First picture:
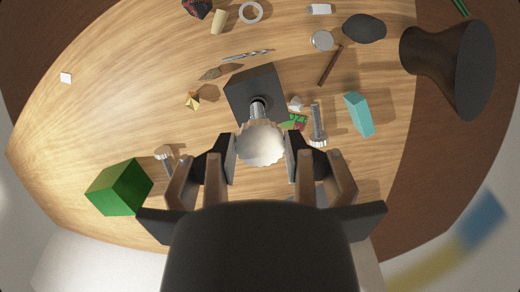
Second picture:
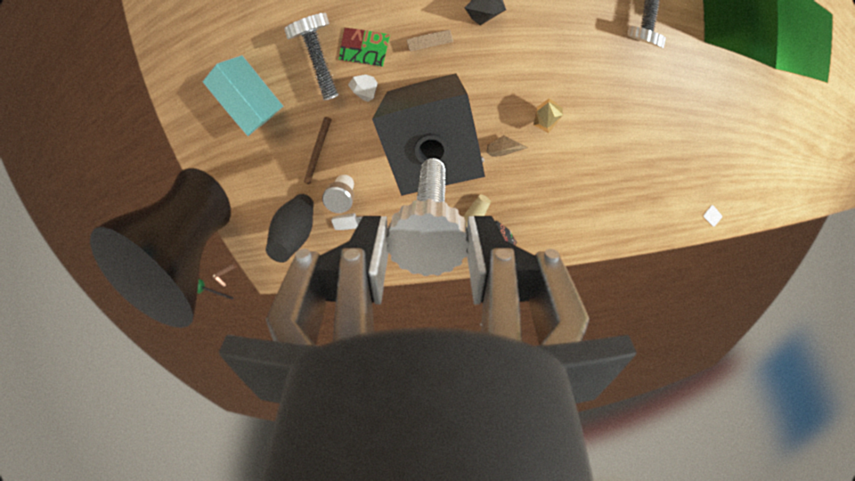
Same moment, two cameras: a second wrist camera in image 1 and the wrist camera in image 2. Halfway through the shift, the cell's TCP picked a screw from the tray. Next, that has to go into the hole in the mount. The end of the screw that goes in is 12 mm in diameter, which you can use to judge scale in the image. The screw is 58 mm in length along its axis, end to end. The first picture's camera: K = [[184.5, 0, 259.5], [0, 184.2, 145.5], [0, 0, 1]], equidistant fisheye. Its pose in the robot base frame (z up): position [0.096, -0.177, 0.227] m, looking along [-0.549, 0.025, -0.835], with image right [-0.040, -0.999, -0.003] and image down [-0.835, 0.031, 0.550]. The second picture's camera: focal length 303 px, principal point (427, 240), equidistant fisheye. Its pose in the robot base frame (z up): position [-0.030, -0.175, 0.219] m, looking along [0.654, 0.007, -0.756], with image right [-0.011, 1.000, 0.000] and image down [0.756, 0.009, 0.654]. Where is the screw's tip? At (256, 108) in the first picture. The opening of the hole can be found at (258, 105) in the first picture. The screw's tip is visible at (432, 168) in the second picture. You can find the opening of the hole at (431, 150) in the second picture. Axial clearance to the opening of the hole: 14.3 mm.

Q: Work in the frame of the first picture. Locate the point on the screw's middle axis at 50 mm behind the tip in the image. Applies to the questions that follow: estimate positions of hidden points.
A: (259, 139)
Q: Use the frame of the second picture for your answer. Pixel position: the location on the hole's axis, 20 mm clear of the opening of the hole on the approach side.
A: (432, 167)
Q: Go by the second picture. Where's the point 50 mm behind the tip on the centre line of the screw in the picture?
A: (428, 232)
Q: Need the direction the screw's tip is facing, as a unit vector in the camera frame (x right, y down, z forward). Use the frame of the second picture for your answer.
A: [0.05, -0.65, 0.76]
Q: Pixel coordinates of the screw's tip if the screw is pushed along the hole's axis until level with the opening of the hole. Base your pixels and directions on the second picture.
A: (432, 156)
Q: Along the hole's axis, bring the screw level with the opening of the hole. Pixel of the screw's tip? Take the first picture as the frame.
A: (257, 102)
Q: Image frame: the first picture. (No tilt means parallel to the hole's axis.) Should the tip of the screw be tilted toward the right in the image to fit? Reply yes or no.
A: yes
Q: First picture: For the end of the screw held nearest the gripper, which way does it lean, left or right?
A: right
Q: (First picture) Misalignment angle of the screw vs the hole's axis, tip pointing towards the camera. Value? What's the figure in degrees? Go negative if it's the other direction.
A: 0
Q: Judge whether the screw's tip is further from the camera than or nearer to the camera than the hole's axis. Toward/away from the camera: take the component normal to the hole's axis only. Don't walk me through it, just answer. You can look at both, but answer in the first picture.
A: Nearer
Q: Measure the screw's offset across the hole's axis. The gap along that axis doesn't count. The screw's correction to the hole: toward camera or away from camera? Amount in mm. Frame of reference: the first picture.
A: Away from camera, 3.3 mm.
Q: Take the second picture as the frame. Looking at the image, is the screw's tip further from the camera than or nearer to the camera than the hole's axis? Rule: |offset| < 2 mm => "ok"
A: Further
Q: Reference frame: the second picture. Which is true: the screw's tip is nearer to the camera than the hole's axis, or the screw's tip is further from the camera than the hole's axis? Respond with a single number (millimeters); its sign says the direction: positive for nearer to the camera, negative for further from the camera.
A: -3.4
